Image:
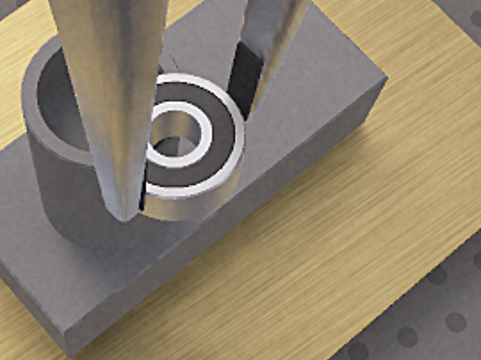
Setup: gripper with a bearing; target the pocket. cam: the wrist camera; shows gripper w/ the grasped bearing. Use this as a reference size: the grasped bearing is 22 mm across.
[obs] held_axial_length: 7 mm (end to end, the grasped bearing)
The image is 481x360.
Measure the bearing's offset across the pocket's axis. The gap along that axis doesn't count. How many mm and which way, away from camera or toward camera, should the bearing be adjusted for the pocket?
12.7 mm away from the camera.

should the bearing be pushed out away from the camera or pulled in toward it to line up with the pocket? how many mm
pushed out away from the camera, 12.7 mm

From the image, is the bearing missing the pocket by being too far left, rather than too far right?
No

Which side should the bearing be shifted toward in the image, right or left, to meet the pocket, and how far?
Left, 12.2 mm

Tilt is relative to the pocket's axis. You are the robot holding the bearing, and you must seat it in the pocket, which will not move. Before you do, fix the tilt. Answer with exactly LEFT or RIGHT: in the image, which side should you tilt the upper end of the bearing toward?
RIGHT

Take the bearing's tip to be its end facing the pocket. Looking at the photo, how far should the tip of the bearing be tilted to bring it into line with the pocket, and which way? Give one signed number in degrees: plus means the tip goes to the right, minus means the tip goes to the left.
-3°

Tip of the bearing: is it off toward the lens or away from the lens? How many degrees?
Toward the lens, 3°

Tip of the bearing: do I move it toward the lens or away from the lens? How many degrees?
Away from the lens, 3°

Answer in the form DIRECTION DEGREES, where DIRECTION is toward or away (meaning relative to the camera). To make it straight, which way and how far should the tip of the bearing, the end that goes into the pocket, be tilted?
away 3
